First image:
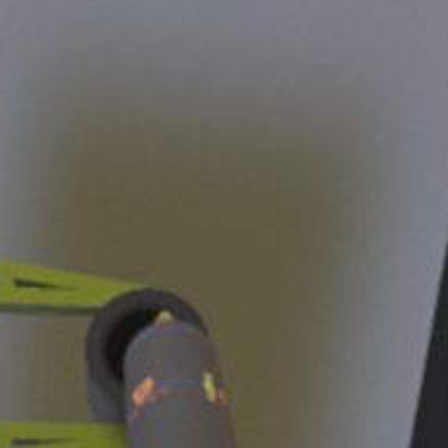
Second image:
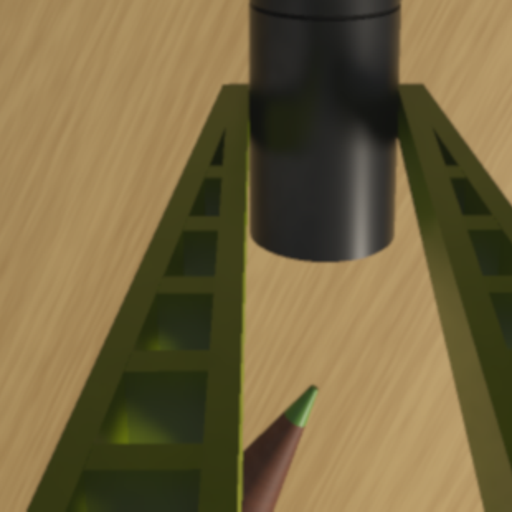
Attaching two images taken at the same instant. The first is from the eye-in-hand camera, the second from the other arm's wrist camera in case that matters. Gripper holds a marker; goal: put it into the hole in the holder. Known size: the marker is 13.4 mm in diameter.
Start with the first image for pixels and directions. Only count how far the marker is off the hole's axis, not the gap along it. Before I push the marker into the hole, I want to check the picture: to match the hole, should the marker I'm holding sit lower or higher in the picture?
higher
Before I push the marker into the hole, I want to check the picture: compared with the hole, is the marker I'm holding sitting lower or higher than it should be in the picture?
lower
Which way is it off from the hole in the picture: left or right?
Right
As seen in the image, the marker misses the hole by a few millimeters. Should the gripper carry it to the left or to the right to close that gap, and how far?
To the left, 1.9 mm
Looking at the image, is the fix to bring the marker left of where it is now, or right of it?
The fix is to bring it left.
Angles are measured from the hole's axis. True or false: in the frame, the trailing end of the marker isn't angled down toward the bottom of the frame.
False
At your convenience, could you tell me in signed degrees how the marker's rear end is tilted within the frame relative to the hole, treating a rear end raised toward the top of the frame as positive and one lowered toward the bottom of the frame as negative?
-29°
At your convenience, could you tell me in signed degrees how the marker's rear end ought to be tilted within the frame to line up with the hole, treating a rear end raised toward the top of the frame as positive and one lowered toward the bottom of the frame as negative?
+29°
